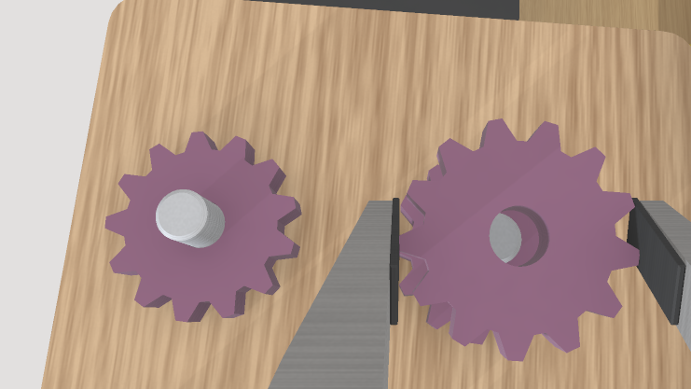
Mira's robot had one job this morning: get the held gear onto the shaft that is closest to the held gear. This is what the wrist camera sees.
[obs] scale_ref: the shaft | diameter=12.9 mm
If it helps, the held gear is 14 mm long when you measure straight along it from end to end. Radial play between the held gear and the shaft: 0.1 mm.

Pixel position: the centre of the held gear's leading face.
[511, 238]
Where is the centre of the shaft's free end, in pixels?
[496, 238]
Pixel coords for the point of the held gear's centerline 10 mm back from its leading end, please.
[517, 236]
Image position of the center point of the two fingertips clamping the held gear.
[513, 223]
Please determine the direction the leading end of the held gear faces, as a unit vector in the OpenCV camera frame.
[0.00, 0.18, 0.98]
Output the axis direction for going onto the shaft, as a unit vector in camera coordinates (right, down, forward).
[-0.01, 0.24, 0.97]
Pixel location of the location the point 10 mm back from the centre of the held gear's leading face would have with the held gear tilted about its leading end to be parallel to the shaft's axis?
[517, 233]
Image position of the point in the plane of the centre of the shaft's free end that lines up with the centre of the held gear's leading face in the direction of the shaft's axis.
[505, 242]
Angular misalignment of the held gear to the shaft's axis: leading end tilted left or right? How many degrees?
Right, 0.7°
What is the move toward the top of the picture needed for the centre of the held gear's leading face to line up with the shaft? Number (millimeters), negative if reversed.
1.0
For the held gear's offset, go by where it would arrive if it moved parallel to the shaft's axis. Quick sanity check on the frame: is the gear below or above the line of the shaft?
Below
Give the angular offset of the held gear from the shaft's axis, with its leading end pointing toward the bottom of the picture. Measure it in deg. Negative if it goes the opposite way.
-3.6
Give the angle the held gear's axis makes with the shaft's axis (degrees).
3.6°
